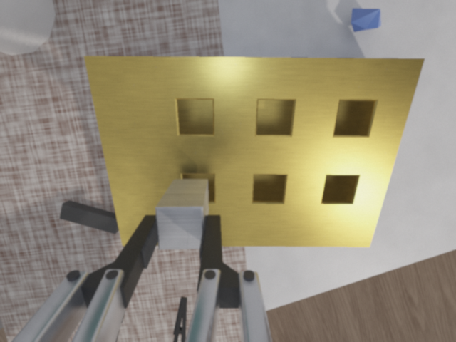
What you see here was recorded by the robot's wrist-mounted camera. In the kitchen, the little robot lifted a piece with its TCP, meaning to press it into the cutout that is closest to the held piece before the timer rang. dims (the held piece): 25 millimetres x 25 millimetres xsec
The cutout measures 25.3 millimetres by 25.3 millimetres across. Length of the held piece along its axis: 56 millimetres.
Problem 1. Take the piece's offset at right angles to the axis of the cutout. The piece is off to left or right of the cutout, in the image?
Left
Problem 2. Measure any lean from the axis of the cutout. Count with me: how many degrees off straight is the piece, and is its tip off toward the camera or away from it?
10 degrees, away from the camera.
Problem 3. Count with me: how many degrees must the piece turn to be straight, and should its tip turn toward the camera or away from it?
10 degrees, toward the camera.
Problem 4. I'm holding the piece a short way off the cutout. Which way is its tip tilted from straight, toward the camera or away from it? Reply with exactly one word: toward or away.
away
